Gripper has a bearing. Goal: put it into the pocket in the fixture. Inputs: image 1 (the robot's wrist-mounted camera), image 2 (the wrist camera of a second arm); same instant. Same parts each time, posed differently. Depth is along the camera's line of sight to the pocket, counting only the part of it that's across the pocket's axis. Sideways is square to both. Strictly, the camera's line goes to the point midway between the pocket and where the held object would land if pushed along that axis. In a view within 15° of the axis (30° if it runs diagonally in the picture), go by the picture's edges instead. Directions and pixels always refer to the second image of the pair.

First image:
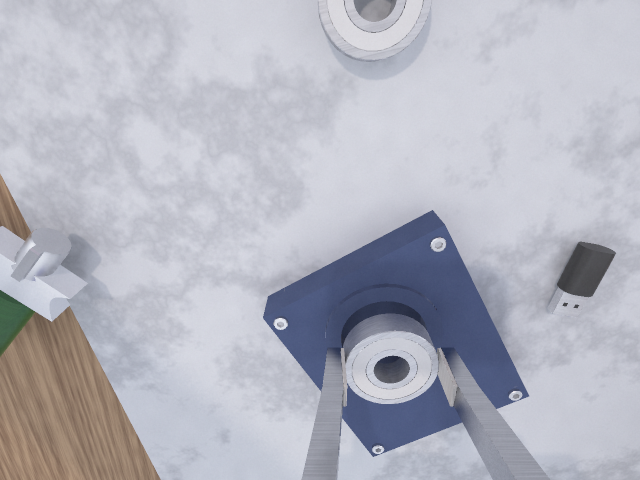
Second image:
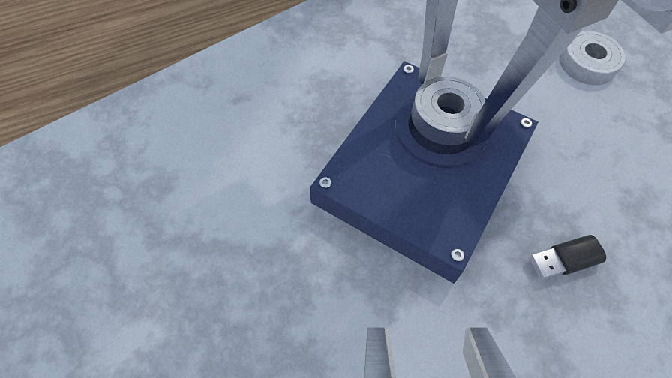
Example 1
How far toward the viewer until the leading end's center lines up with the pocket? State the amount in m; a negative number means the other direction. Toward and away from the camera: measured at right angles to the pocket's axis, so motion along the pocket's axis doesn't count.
0.000
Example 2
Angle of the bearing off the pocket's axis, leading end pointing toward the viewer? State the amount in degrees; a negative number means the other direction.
0
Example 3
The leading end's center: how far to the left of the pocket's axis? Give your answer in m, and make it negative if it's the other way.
0.000
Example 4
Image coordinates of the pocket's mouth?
(442, 126)

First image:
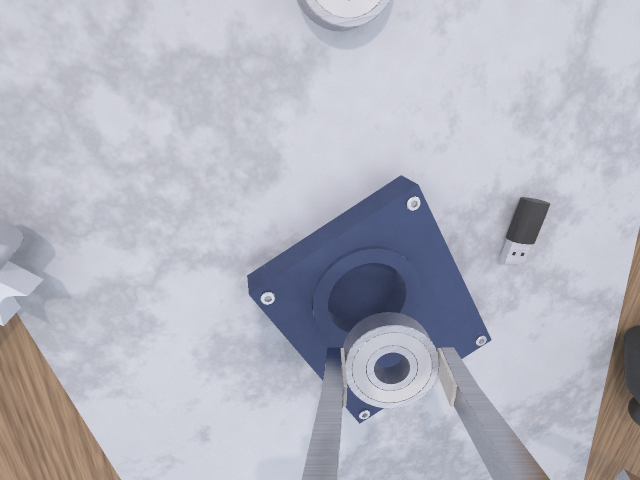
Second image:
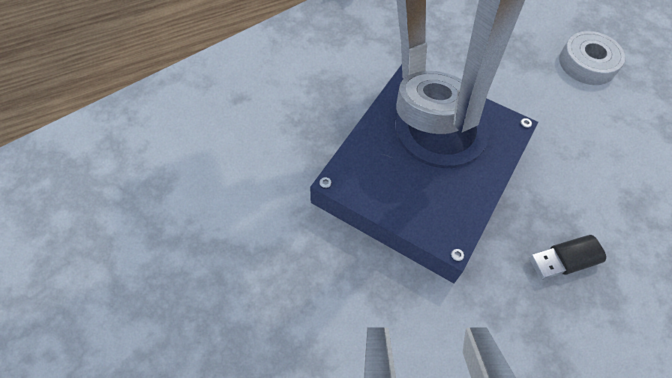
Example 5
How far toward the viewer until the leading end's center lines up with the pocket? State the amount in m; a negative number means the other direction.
-0.010
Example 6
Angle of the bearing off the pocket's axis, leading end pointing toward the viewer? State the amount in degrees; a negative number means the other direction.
+14
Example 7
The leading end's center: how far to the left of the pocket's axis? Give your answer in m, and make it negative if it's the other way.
+0.007
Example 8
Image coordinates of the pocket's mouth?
(442, 126)
